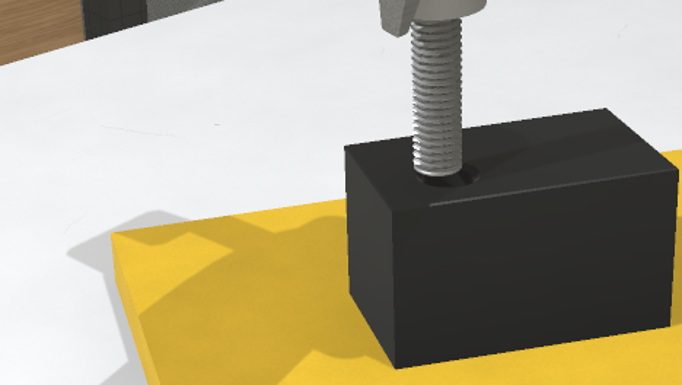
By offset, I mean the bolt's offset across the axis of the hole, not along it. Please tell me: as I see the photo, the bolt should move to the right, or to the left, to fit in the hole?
To the right
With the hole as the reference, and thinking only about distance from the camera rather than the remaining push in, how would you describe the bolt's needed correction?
Further from the camera
